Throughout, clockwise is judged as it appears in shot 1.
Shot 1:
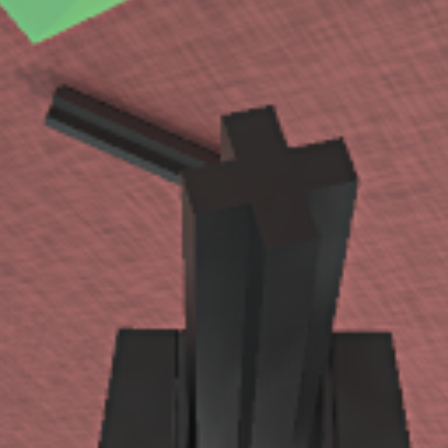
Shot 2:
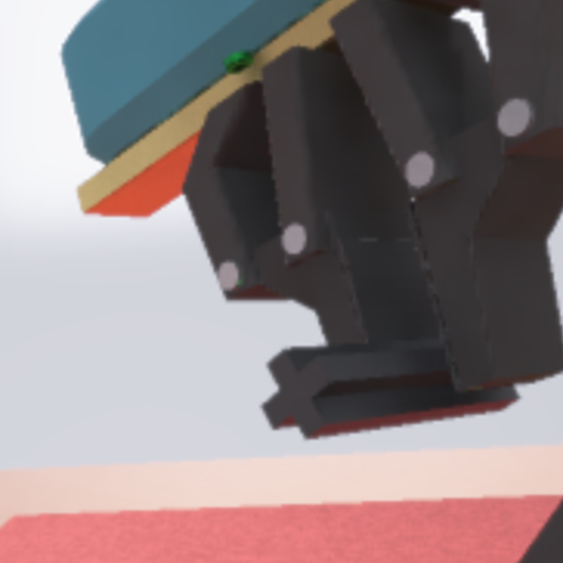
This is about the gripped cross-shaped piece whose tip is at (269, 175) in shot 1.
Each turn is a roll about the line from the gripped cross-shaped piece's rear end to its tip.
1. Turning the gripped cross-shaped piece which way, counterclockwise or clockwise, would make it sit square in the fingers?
Clockwise
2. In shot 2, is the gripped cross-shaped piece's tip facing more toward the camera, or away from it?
Toward
